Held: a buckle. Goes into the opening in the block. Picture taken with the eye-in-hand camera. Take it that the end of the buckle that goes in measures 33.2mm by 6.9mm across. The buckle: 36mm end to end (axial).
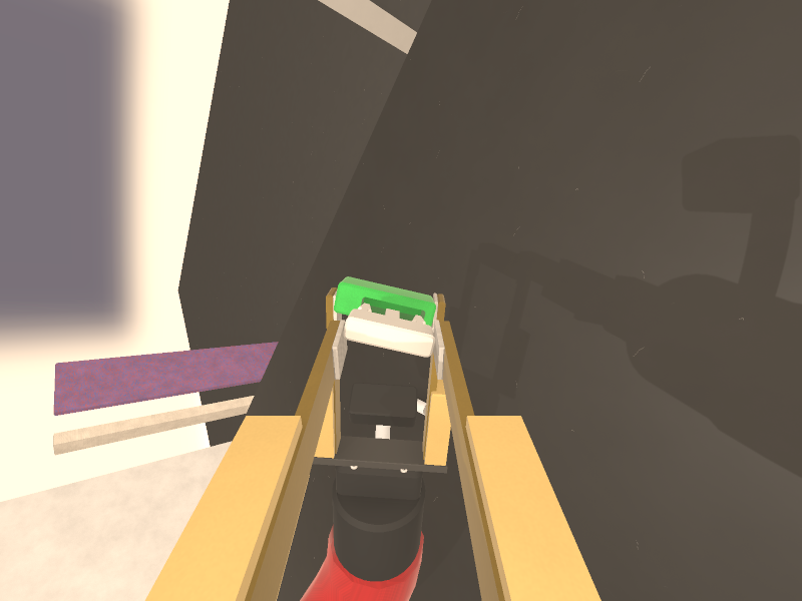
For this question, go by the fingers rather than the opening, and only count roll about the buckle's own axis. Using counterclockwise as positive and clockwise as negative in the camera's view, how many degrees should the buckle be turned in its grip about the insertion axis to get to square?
+13°
